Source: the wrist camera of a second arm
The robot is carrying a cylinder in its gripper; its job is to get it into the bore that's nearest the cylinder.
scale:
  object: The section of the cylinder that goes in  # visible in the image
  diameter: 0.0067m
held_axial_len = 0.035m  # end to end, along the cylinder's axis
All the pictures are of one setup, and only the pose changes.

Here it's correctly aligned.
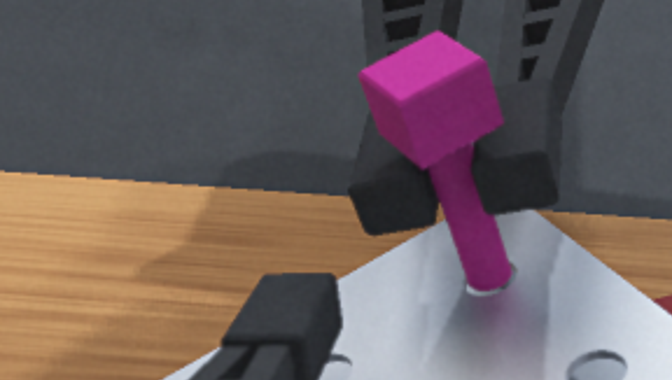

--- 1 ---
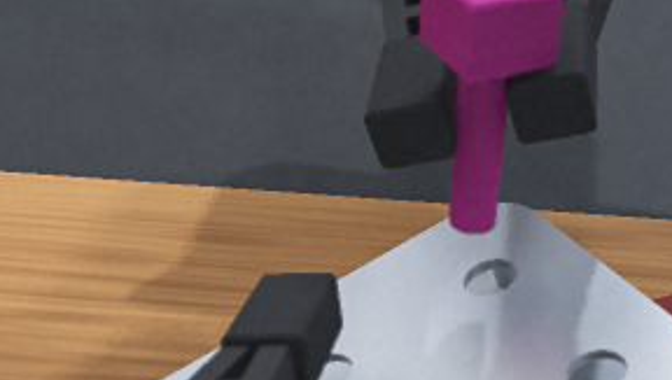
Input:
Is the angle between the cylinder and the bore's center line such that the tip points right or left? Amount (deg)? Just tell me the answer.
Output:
left, 19°

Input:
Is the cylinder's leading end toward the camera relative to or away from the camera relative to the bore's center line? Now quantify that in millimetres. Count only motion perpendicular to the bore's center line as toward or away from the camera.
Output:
toward, 0.1 mm

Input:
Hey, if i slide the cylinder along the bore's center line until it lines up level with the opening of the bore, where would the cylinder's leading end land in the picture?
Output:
(490, 277)

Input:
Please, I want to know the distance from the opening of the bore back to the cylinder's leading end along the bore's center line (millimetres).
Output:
10.4 mm

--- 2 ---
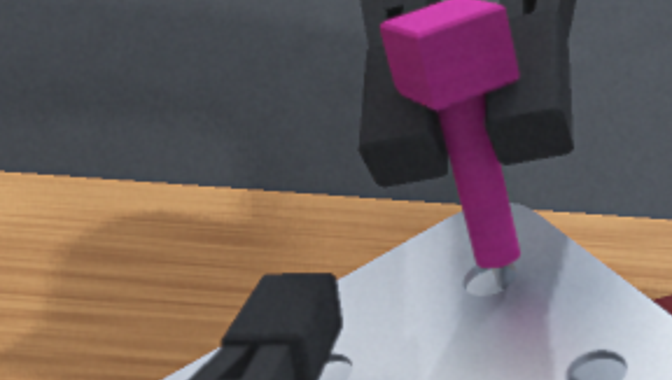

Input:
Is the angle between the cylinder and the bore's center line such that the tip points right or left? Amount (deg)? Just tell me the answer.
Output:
left, 4°

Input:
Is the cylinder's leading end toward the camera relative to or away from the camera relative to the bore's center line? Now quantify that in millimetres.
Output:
toward, 0.9 mm

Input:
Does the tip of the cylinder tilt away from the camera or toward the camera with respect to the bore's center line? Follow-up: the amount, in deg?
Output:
toward, 13°

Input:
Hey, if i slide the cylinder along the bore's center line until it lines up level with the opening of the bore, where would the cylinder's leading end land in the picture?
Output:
(504, 276)

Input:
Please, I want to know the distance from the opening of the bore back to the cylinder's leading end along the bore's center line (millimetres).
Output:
3.5 mm

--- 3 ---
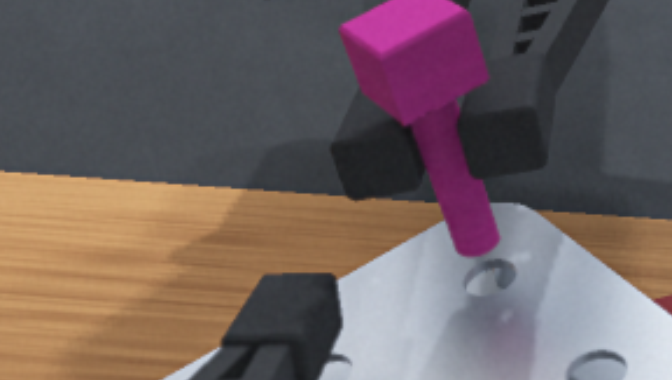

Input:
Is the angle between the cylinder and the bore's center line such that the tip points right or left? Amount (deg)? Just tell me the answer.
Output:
0°

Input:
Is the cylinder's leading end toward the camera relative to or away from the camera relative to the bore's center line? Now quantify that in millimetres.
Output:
toward, 0.4 mm

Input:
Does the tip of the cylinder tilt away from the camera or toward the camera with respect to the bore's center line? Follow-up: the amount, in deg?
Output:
0°

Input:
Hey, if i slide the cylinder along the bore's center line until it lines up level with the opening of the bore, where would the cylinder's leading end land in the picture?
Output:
(489, 279)

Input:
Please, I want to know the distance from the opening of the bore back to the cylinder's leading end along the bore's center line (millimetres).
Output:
6.9 mm
